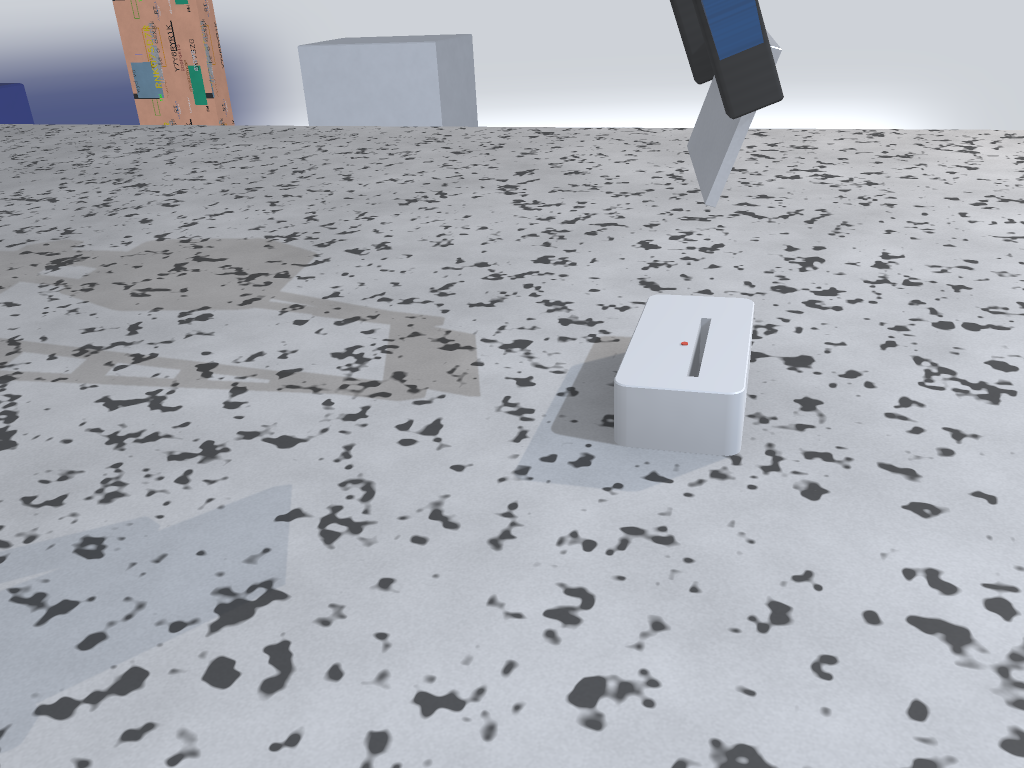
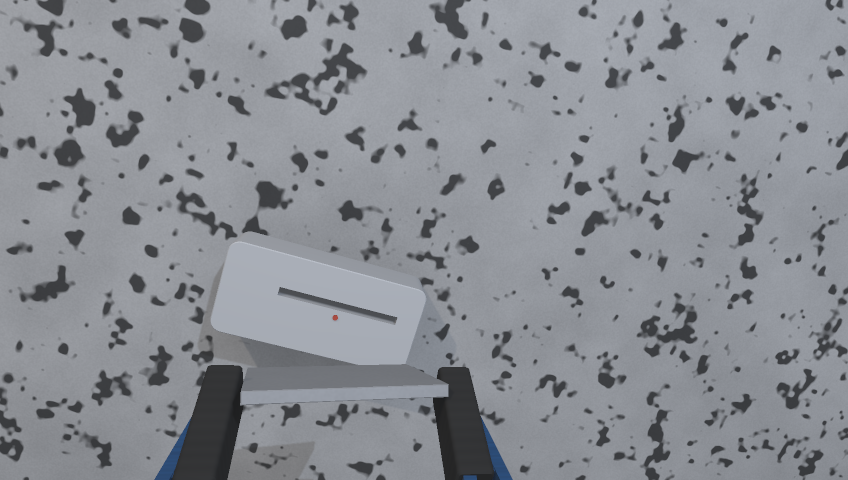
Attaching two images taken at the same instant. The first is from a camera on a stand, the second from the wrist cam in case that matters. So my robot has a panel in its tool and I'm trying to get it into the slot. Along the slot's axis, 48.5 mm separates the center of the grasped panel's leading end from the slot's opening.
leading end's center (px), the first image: (699, 174)
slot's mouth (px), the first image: (699, 345)
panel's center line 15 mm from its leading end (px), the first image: (721, 120)
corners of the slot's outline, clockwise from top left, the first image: (701, 317), (711, 318), (698, 377), (686, 376)
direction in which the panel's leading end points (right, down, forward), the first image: [-0.26, 0.79, 0.55]
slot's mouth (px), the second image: (338, 306)
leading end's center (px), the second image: (329, 370)
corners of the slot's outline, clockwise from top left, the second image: (279, 286), (397, 317), (395, 325), (277, 294)
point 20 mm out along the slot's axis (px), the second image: (336, 326)
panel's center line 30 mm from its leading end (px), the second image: (344, 388)
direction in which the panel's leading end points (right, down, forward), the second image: [-0.27, 0.10, 0.96]
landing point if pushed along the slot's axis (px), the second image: (337, 311)
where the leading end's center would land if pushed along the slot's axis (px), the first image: (692, 344)
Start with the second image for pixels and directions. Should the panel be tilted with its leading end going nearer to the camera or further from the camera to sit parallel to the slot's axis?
nearer
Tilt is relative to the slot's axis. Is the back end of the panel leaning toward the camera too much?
Yes
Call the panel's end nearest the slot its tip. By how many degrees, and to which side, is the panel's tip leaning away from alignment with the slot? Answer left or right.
7 degrees, left
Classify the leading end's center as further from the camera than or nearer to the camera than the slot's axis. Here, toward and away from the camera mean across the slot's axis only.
further
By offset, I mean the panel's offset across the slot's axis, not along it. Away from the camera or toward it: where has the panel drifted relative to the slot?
Away from it
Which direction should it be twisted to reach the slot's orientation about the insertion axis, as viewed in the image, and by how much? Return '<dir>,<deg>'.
clockwise,13
